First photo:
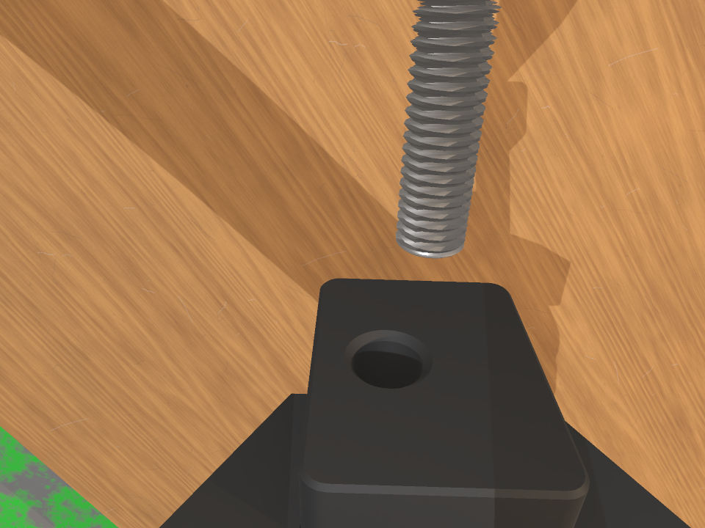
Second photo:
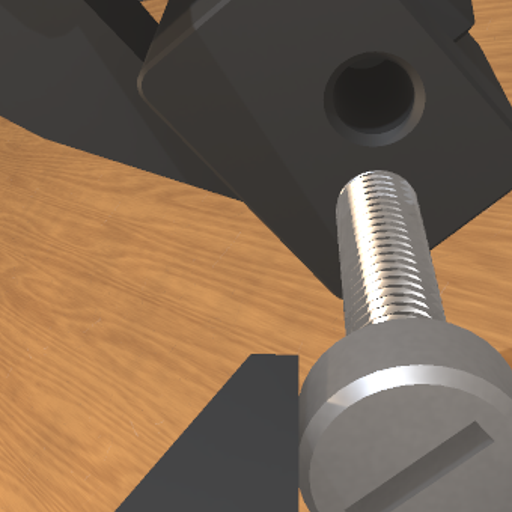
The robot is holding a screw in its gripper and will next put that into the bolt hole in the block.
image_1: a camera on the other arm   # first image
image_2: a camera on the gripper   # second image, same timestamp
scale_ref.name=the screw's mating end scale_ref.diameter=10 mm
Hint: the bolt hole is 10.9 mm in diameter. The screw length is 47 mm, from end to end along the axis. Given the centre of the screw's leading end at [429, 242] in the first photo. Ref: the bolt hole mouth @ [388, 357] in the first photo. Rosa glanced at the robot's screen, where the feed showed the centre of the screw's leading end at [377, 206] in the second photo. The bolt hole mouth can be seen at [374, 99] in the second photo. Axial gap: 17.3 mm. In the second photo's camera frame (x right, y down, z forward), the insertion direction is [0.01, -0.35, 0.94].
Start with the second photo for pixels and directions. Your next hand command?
Move the screw 2 mm to the right and 7 mm nearer to the camera. Then slide it straight in.
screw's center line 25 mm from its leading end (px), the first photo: [451, 56]
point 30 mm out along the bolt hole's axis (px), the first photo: [403, 168]
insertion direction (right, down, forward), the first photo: [-0.03, 0.86, 0.51]
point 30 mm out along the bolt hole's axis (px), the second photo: [394, 201]
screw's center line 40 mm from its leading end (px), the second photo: [409, 417]
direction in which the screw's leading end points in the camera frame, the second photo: [0.01, -0.34, 0.94]
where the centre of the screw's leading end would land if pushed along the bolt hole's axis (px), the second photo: [367, 147]
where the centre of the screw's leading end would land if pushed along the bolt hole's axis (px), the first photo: [418, 338]
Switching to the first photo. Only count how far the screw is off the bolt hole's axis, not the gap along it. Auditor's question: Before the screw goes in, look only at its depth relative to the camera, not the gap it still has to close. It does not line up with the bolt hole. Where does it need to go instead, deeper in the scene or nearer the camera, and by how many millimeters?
Nearer the camera, 5 mm
